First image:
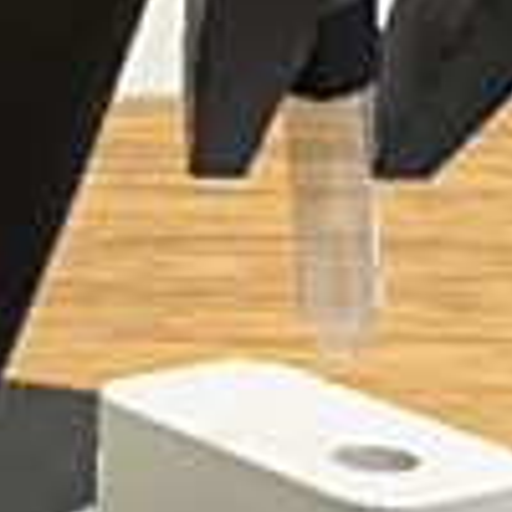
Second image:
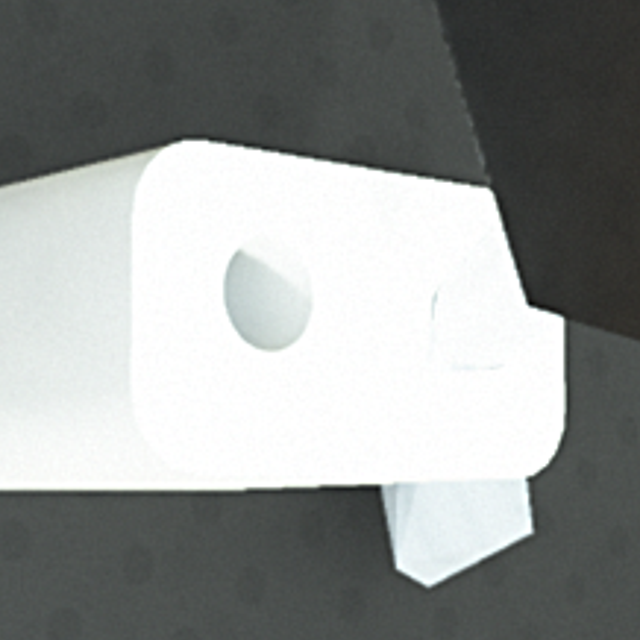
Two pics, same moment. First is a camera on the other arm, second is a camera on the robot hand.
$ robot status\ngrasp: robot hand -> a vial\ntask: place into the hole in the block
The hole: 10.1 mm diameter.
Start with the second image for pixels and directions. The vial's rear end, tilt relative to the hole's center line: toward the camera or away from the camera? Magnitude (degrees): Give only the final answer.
Toward, 12.6°
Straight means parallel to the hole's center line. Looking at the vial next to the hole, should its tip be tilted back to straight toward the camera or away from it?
Its tip should be tilted back toward the camera.
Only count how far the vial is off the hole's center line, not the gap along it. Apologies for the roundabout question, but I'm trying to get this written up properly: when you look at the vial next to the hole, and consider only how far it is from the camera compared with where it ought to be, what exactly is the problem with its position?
It's too far from the camera
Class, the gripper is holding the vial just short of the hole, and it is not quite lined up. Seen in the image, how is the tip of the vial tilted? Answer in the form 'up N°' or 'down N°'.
down 23.9°
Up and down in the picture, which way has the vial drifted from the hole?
Down
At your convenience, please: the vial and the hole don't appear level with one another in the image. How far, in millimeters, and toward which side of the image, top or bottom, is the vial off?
Toward the bottom, 8 mm
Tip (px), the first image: (341, 356)
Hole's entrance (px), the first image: (374, 458)
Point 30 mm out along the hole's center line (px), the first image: (396, 187)
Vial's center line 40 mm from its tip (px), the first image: (326, 66)
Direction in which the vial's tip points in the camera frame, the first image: [0.19, 0.76, 0.63]
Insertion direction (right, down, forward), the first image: [-0.01, 0.96, 0.26]
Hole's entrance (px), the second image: (268, 294)
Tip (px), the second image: (437, 364)
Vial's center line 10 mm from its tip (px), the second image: (489, 310)
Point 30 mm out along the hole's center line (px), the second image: (528, 255)
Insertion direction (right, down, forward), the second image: [-0.73, 0.10, 0.68]
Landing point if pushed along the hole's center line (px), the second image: (378, 369)
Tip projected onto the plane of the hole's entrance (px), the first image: (336, 420)
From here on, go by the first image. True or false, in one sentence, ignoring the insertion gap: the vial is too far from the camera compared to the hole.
True, it is too far from the camera.
